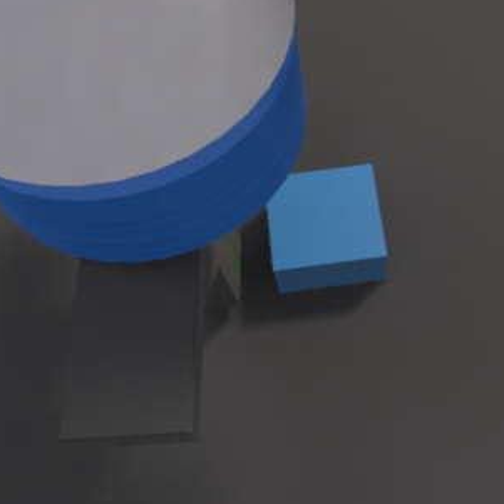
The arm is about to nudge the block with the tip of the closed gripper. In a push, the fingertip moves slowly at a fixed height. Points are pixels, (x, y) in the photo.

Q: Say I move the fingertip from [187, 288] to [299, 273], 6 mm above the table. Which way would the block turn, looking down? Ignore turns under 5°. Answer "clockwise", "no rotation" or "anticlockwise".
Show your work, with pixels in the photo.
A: In the photo, it goes mostly right.
The center of mass is at [325, 228].
The push's line passes below the center of mass.
Pushing right, below the center of mass, turns it counterclockwise.
Answer: anticlockwise
